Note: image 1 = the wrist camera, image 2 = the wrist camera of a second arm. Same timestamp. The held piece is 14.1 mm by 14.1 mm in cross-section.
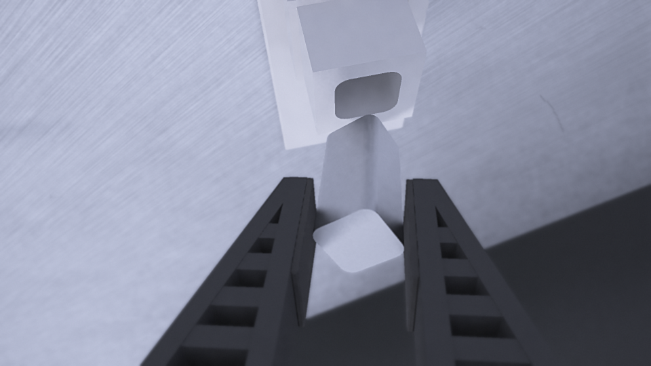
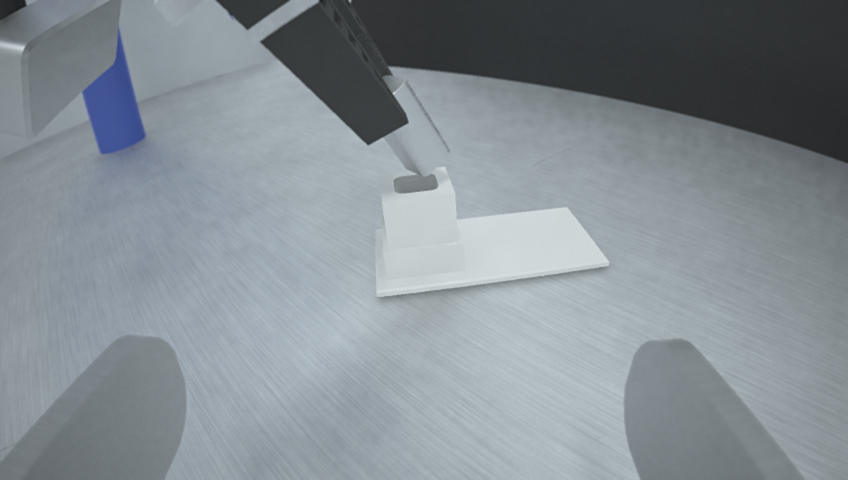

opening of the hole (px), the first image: (367, 96)
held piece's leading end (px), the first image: (363, 145)
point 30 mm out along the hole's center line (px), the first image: (401, 209)
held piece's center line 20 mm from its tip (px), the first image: (360, 201)
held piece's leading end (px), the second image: (427, 158)
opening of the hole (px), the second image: (415, 183)
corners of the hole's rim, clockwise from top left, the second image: (393, 177), (434, 172), (439, 189), (395, 194)
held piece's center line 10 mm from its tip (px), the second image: (414, 139)
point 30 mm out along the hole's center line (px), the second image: (407, 103)
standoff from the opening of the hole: 10.2 mm
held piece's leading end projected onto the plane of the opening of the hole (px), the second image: (429, 185)
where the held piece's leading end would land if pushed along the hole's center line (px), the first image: (353, 110)

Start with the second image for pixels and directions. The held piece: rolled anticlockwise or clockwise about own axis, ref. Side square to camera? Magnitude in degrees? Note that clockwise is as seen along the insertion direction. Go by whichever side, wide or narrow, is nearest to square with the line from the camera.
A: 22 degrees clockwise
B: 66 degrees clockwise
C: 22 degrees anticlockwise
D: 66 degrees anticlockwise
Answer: C

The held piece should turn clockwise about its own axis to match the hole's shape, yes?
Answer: yes

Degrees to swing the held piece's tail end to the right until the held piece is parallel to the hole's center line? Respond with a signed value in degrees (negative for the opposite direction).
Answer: 23

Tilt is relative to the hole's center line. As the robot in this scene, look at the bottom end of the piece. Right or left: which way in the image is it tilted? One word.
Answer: right

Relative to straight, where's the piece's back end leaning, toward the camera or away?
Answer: It's leaning toward the camera.

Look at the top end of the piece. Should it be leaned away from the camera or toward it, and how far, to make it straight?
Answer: Away from the camera, 18 degrees

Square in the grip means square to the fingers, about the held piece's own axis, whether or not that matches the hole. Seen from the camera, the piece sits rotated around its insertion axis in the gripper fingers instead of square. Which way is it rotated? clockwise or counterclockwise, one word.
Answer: counterclockwise

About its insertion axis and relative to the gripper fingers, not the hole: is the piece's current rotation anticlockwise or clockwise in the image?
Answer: anticlockwise

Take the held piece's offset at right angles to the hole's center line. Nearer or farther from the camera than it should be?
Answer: nearer

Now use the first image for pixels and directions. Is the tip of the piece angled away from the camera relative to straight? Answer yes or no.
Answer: yes
